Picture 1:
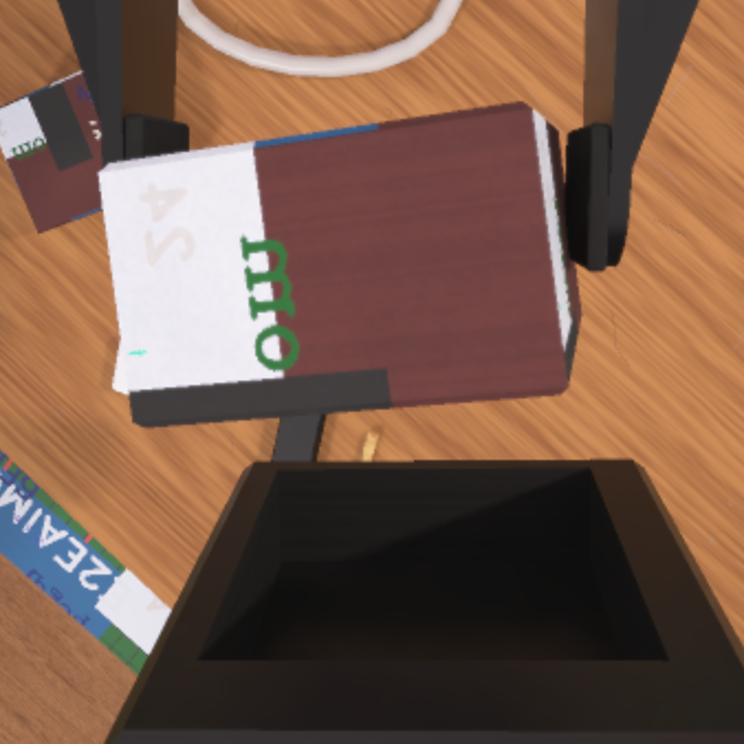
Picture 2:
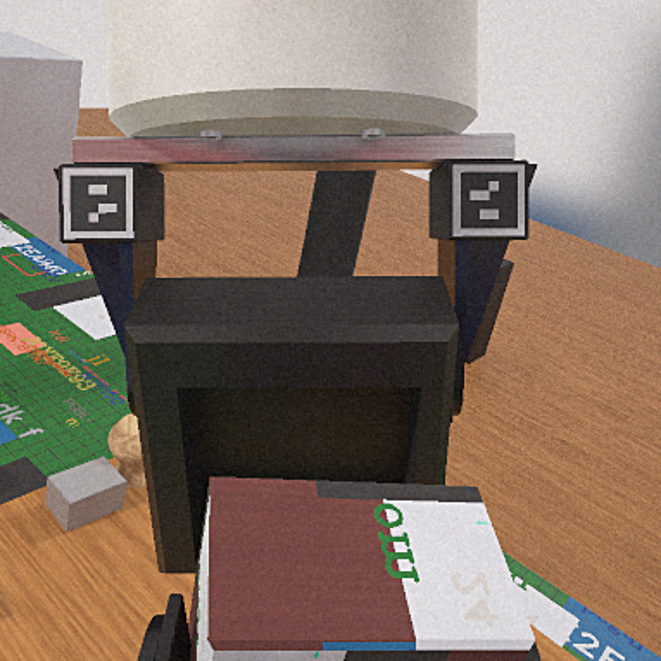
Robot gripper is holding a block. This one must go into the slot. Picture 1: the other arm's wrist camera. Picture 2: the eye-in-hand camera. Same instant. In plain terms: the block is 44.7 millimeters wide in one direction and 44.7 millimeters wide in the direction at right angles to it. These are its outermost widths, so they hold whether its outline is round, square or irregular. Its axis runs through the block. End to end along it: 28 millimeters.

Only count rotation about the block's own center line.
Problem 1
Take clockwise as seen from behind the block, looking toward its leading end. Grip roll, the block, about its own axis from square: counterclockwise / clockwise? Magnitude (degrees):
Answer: 11 degrees clockwise
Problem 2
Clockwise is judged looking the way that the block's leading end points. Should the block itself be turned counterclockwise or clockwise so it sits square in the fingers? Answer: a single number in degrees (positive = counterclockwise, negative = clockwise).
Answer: 11
